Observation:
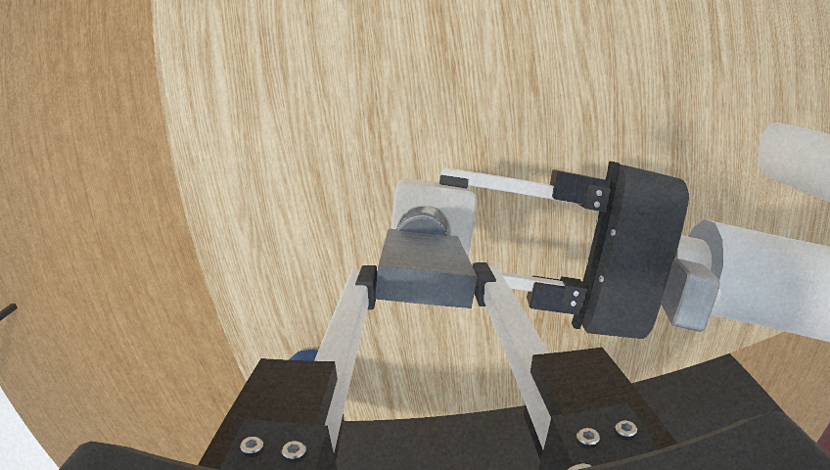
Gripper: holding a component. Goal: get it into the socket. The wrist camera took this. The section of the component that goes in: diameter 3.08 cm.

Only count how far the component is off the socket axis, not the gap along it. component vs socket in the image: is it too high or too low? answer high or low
high

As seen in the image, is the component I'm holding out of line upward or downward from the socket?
upward

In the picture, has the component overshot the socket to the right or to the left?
It has overshot to the left.

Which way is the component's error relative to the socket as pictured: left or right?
Left

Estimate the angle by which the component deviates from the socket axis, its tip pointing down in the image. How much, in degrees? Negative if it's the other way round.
1

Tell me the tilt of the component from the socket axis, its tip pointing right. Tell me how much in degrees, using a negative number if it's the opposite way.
0

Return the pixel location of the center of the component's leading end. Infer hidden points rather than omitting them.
[420, 235]

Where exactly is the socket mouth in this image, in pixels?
[423, 232]

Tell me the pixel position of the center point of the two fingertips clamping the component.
[424, 276]

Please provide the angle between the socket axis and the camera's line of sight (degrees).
15°

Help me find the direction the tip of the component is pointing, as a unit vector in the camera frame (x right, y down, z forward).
[-0.01, -0.24, 0.97]

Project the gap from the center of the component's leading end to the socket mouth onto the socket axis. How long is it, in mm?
Unclear from nearly end-on: probably 0 to 18 mm. A look from the side would help.

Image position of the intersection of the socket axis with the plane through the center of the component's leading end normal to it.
[424, 237]

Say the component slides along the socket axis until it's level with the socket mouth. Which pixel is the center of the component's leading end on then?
[420, 230]
